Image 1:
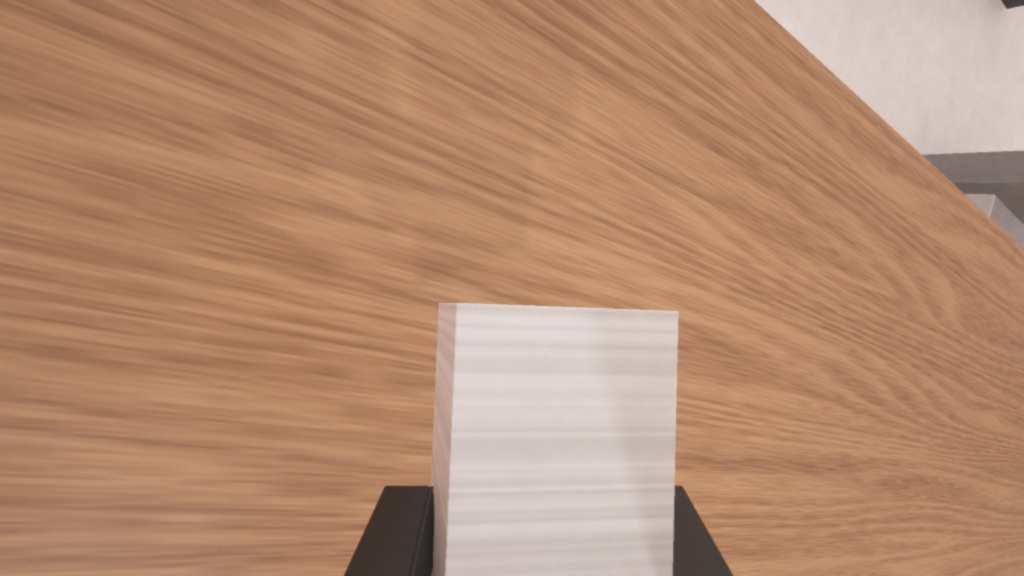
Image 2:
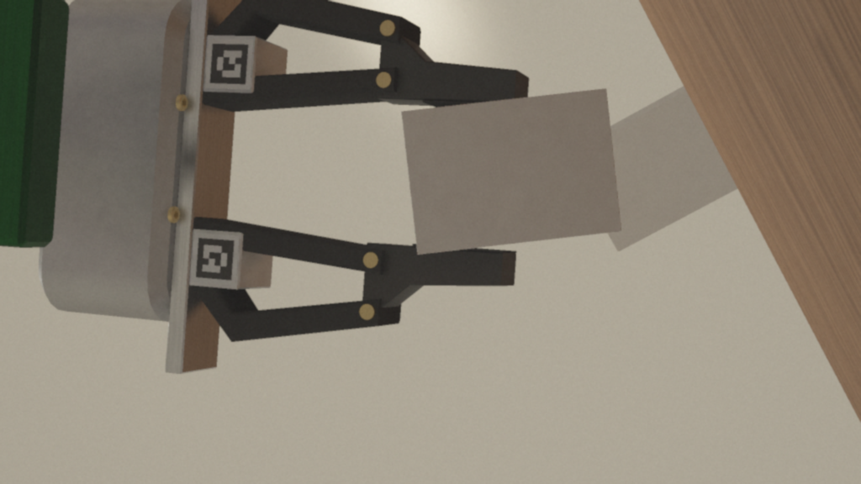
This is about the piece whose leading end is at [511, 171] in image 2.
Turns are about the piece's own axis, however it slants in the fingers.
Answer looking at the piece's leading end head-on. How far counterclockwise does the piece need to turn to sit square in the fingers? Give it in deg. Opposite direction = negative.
-10.6
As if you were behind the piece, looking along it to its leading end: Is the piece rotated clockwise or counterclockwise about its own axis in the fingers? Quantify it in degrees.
10.6° clockwise
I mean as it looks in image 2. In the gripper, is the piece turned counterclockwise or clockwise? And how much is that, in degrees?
10.6° counterclockwise
